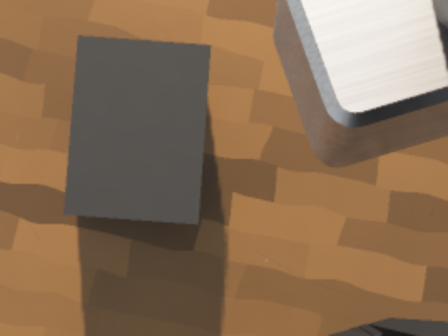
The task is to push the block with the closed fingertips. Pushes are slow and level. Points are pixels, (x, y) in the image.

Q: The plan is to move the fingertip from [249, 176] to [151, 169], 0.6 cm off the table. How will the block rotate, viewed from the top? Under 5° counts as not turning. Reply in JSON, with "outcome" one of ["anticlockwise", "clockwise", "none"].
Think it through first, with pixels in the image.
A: In the image, it goes mostly left.
The center of mass is at [138, 134]. Projected to the push's height, it's at [139, 138].
The push's line passes below the center of mass.
Pushing left, below the center of mass, turns it clockwise.
Answer: {"outcome": "clockwise"}
